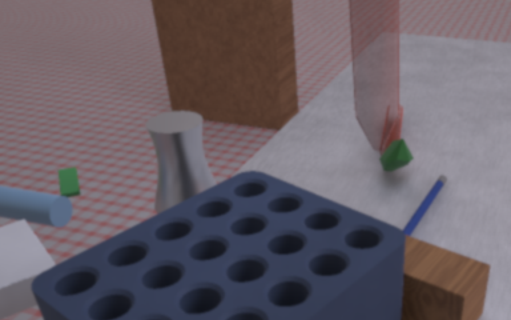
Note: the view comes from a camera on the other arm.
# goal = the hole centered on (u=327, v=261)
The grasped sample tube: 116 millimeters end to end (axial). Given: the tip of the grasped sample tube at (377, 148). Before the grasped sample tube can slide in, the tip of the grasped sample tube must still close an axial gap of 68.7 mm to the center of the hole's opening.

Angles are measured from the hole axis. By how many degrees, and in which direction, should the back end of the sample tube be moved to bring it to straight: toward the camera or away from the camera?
6°, away from the camera
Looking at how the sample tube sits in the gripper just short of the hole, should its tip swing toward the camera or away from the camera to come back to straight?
Its tip should swing 6° toward the camera.
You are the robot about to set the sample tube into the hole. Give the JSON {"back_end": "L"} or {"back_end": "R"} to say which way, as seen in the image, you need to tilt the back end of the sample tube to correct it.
{"back_end": "R"}
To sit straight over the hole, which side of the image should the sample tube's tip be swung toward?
Left
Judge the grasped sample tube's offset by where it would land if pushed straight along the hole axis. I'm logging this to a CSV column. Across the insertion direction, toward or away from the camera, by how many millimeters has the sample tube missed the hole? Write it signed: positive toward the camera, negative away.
10.6
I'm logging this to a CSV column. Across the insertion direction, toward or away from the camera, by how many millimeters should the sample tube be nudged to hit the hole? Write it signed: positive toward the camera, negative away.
-10.6
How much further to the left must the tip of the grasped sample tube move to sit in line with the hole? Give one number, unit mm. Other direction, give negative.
24.0
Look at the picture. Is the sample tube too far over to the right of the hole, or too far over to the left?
right
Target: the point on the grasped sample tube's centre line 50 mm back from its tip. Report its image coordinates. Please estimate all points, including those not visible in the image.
(374, 33)
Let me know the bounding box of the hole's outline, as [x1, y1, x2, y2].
[308, 250, 346, 273]
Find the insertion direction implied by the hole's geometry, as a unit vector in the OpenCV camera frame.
[0.00, 0.82, 0.57]
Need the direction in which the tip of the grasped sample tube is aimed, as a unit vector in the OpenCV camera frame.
[0.05, 0.76, 0.65]
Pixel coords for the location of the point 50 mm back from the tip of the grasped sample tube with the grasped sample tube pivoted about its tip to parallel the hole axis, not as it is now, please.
(380, 28)
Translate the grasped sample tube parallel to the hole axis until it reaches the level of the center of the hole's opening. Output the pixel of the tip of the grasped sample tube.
(374, 274)
